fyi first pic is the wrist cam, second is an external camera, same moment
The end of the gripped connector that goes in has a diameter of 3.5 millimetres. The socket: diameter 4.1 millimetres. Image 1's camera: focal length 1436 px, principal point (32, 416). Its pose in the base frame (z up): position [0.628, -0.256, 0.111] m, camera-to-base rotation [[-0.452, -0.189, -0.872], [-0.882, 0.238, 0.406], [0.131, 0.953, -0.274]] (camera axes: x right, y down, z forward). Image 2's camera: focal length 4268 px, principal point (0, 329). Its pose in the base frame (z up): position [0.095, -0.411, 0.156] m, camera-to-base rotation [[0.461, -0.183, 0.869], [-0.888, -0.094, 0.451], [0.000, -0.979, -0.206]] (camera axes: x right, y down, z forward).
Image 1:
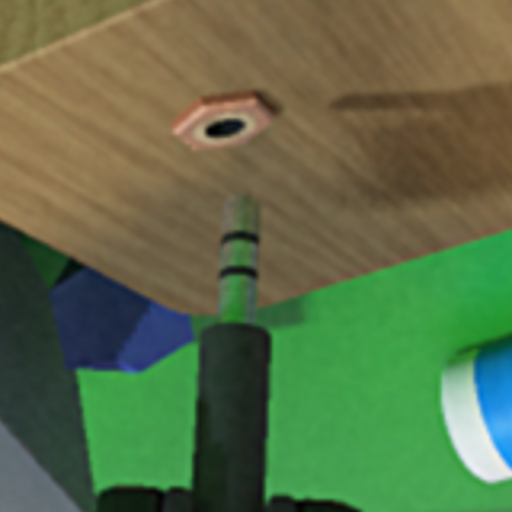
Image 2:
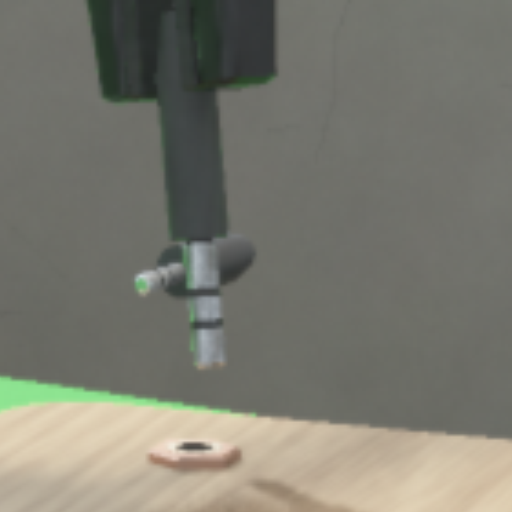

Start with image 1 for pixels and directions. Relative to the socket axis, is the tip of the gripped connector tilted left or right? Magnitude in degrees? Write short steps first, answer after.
Tip at (242, 199)
30 mm back along its center line: (227, 505)
If it were straight, that would be at (301, 508)
The difference has a component of 71.3 px left
At about 11.53 px/mm, that's 71.3 / 11.53 = 6.2 mm
Its back end leans asin(6.2 / 30) = 12° that way, so its tip points right
=> right, 12°

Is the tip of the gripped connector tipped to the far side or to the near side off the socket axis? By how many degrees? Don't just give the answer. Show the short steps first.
If it were straight, the gripped connector would be seen about 67° from end-on
It's seen about 62° from end-on
Its back end leans 67 - 62 = 5° to the near side, so its tip points to the far side
=> far side, 5°

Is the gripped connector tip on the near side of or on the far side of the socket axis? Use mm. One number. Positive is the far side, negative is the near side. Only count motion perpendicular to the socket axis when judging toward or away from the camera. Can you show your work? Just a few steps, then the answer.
Image 1: tip at (242, 199), socket at (225, 128)
Image 2: tip at (210, 367), socket at (194, 447)
Let g be the gap along the axis, d the offset away from image 1's camera, and s the offset to the right in image 1
s ≈ 0.4 mm
In image 1 it looks 6.8 mm out along the axis: 0.9 g + 0.43 d = 6.8
In image 2 it looks 8.6 mm out along the axis: 0.97 g - 0.18 d - 0.15 s = 8.6
Solving: g = 8.5 mm, d = -2.1 mm
=> -2.1
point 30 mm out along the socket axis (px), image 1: (280, 423)
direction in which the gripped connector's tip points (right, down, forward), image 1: [0.09, -0.94, 0.33]
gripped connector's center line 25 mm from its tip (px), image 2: (191, 137)
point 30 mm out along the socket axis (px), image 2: (196, 174)
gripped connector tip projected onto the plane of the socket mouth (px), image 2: (209, 444)
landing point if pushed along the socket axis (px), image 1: (227, 117)

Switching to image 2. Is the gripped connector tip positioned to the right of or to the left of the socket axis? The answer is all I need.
right

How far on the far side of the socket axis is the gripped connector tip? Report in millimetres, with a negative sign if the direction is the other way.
1.3
